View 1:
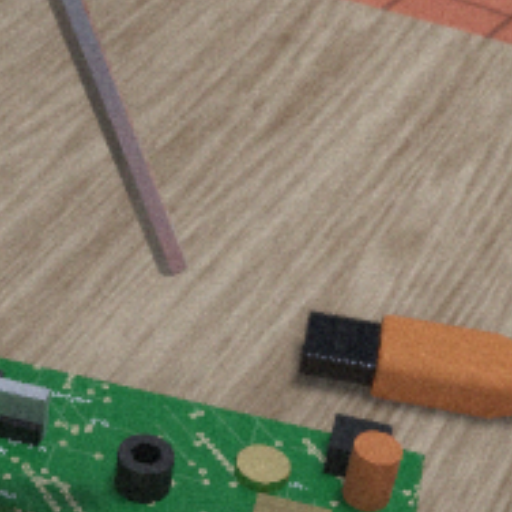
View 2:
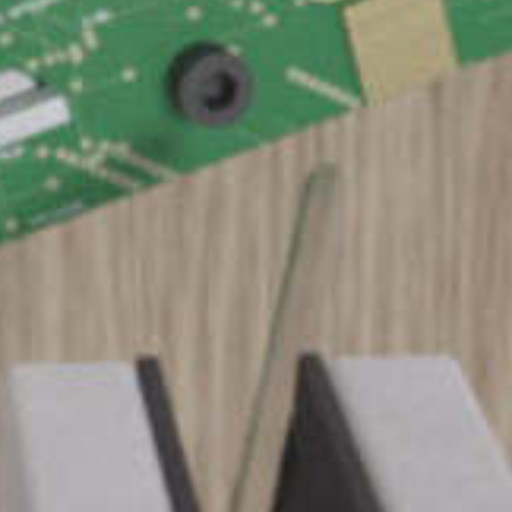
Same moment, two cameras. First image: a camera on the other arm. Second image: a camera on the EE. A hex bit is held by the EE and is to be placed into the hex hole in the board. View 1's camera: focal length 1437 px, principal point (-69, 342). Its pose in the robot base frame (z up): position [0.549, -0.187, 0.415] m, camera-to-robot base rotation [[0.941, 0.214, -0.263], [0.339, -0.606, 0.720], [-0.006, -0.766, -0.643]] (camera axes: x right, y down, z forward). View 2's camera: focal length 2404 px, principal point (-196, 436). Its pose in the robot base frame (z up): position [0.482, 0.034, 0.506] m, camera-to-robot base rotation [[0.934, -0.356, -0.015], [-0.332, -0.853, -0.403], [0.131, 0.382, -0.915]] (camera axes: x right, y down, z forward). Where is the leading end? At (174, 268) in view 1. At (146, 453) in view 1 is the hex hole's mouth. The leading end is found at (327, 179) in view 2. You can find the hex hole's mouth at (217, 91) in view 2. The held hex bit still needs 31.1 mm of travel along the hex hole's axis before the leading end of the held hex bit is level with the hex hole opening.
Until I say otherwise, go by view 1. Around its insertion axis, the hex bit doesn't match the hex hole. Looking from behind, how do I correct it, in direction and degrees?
Counter-clockwise by 18.1°
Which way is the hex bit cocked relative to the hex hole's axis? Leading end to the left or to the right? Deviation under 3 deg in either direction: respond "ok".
Right
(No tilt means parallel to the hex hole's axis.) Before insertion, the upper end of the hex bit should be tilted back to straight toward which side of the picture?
Right
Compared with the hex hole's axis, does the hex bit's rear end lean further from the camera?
Yes
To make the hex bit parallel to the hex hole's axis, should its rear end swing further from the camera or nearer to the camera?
Nearer
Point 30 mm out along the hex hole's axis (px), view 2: (316, 176)
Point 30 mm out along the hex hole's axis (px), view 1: (168, 274)
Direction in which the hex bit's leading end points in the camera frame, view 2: [0.27, -0.51, 0.82]
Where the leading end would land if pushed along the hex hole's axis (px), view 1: (150, 455)
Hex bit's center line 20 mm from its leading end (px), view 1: (117, 126)
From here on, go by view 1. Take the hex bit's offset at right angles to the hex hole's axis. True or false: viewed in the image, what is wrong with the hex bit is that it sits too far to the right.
True
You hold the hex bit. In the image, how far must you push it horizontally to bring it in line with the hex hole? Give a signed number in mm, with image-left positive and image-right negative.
+0.6 mm
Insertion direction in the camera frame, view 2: [-0.13, -0.38, 0.91]
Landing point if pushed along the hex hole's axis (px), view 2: (224, 90)
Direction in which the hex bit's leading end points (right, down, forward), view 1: [0.41, 0.78, 0.48]
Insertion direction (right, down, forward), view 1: [0.01, 0.77, 0.64]
